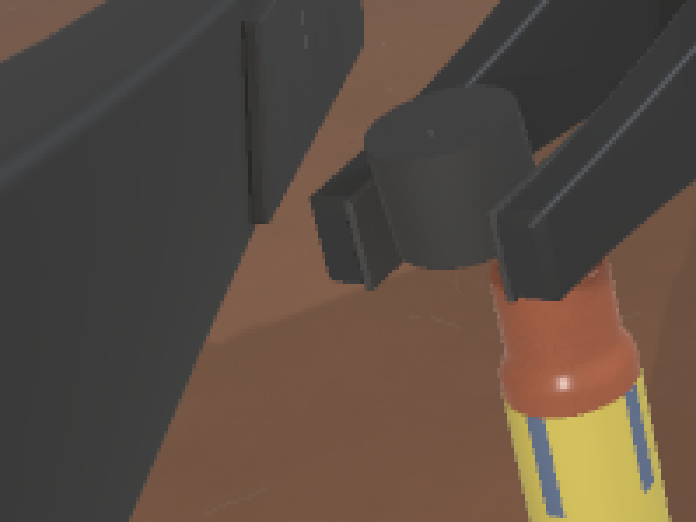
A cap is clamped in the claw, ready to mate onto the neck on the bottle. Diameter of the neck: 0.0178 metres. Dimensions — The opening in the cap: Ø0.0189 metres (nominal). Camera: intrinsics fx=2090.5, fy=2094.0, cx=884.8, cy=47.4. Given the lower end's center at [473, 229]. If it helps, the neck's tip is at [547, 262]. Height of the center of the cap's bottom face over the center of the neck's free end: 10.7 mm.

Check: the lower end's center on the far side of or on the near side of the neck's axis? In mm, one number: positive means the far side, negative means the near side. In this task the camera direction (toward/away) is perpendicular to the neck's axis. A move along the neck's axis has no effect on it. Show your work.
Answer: Lower end at [473, 229], neck at [547, 262]
Gap along the axis ≈ 10.7 mm
Pushed straight on, it lands at [487, 294]
Its miss has a component of 17.7 px to the near side
Scale that way ≈ 3.16 px/mm
Offset = 17.7 / 3.16 = 5.6 mm
Final answer: -5.6
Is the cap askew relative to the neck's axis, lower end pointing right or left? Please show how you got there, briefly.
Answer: Lower end at [473, 229]
10 mm back along its center line: [454, 168]
If it were straight, that would be at [459, 167]
The difference has a component of 5.2 px left
At about 7.23 px/mm, that's 5.2 / 7.23 = 0.7 mm
Its back end leans asin(0.7 / 10) = 4° that way, so its lower end points right
Final answer: Right
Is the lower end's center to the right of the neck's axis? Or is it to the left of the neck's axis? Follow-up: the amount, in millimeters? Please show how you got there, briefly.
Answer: Lower end at [473, 229], neck at [547, 262]
Gap along the axis ≈ 10.7 mm
Pushed straight on, it lands at [487, 294]
Its miss has a component of 65.6 px left
Scale that way ≈ 6.94 px/mm
Offset = 65.6 / 6.94 = 9.5 mm
Final answer: Left, 9.5 mm
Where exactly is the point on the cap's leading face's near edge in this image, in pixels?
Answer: [479, 264]
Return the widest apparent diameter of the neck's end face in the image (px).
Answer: 121 px
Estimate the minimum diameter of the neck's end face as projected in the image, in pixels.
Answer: 55 px
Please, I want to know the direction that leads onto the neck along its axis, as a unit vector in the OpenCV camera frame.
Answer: [0.11, 0.91, 0.39]
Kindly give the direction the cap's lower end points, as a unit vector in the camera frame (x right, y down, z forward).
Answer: [0.18, 0.89, 0.42]
